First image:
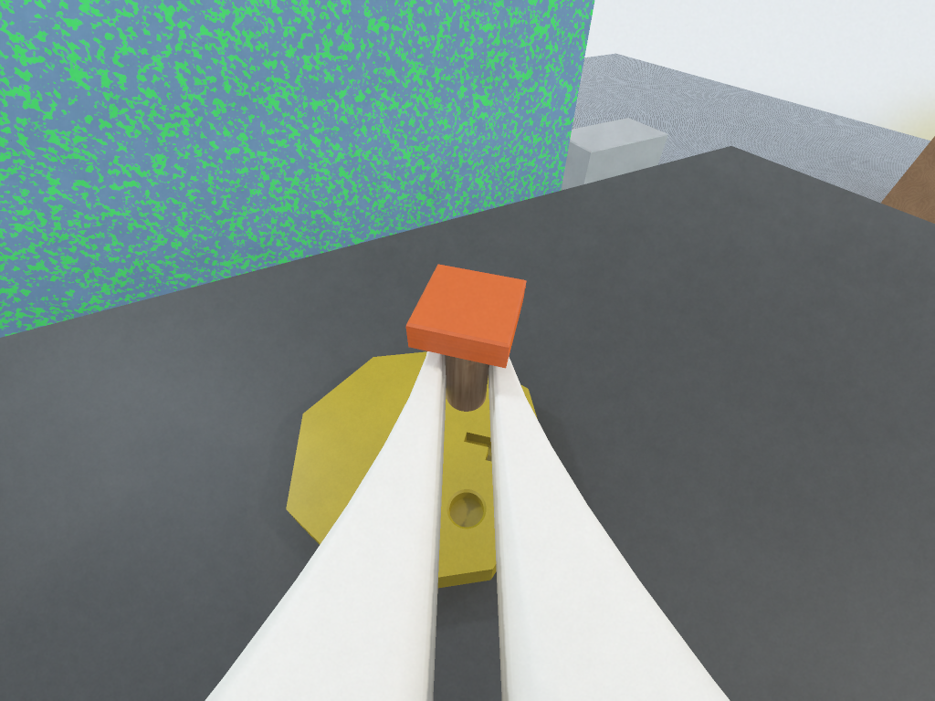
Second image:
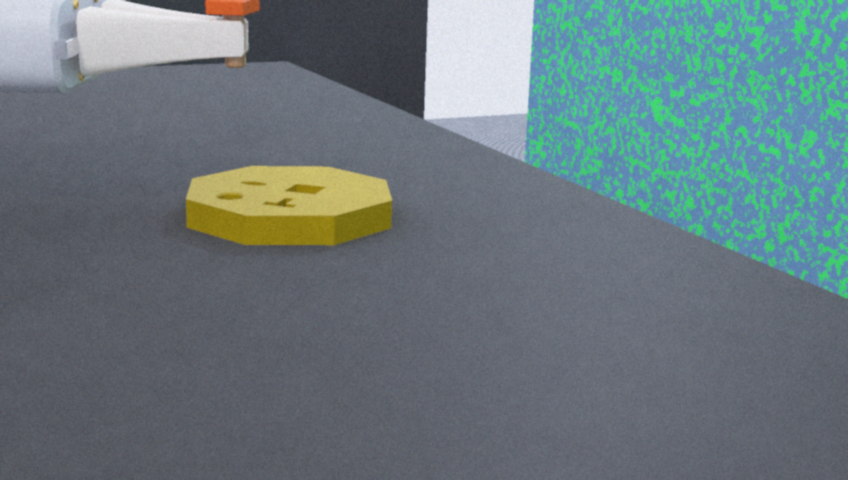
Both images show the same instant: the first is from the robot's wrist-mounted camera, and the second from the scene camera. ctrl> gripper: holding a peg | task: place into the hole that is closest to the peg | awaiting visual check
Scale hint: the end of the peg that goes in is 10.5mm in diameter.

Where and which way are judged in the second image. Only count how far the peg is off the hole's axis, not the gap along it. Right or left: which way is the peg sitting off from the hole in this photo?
right
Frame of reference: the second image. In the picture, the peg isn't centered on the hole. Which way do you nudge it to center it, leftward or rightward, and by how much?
Leftward, 4 mm
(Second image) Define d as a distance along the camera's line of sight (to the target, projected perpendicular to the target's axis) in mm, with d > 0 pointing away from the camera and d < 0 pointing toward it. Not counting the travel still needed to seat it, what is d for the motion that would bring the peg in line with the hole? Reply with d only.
1
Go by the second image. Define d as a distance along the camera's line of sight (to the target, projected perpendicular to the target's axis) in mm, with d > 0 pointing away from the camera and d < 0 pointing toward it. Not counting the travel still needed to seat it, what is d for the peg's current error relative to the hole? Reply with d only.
-1
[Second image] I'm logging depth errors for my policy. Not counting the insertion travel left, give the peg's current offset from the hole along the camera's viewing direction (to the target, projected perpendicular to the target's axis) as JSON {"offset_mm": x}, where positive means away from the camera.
{"offset_mm": -1}
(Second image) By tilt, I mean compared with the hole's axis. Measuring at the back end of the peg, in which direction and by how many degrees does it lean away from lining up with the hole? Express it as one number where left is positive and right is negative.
+2°
